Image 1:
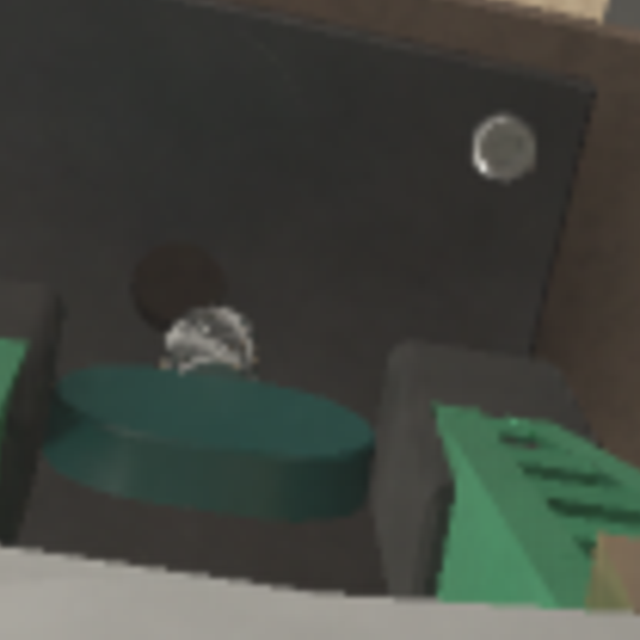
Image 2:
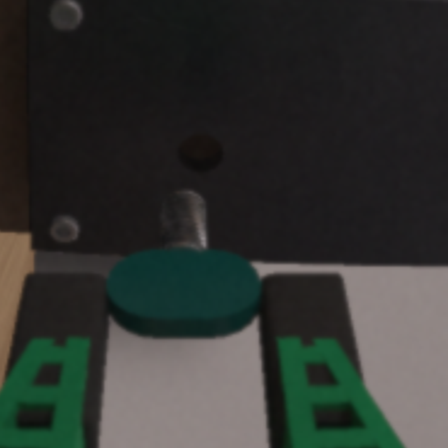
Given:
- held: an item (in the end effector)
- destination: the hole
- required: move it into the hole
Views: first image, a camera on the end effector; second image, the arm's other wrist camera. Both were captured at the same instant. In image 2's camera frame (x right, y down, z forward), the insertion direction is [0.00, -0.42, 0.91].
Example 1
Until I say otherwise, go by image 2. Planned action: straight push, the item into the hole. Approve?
Not yet. Move the item 2.5 mm to the right. Then push it straight in.
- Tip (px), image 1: (212, 349)
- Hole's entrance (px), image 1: (178, 288)
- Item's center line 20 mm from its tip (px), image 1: (210, 450)
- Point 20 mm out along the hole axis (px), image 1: (171, 371)
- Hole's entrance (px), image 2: (200, 153)
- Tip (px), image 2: (183, 207)
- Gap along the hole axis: 13.6 mm
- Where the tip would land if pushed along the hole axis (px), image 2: (183, 153)
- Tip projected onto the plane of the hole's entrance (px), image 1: (213, 295)

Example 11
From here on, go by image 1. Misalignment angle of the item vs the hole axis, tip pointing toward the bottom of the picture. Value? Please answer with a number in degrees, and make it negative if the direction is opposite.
0
